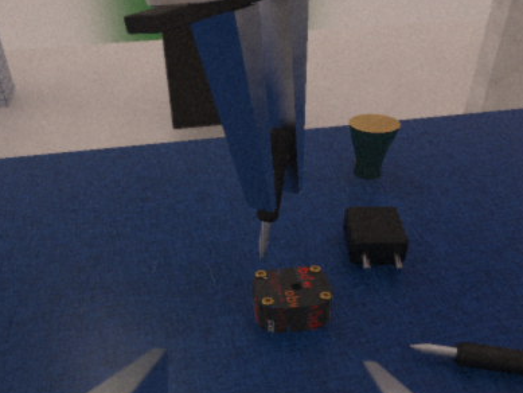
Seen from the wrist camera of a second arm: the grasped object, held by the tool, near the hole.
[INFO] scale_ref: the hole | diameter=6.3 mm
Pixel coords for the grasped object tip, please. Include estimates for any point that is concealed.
(261, 258)
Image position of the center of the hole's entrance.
(296, 285)
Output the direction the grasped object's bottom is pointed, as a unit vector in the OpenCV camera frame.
[-0.13, 0.89, 0.44]
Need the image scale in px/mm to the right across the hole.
1.8
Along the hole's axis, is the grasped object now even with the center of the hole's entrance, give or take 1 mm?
No
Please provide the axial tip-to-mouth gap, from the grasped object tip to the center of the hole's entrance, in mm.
5.8
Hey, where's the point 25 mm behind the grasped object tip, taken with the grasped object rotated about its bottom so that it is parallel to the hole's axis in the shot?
(260, 220)
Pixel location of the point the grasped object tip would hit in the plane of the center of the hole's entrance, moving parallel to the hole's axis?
(261, 267)
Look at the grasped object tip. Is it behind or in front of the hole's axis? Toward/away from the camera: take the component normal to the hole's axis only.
Behind
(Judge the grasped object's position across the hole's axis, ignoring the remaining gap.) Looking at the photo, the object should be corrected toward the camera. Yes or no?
Yes
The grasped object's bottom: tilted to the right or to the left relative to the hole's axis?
Left
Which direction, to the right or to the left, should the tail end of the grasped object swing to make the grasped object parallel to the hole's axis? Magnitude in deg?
8° left
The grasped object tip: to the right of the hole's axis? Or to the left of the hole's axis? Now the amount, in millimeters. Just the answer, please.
20.5 mm left
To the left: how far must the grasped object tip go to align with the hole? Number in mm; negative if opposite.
-20.5
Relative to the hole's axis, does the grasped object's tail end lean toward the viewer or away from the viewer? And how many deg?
16° away
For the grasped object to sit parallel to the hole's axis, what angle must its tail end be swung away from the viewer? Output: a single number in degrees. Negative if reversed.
-16
